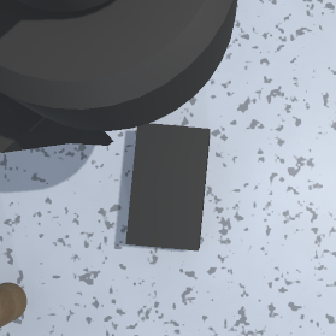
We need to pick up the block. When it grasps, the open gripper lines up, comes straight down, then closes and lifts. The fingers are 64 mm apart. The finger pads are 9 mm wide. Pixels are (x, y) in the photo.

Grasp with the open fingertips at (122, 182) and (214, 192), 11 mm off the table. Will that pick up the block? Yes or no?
Yes
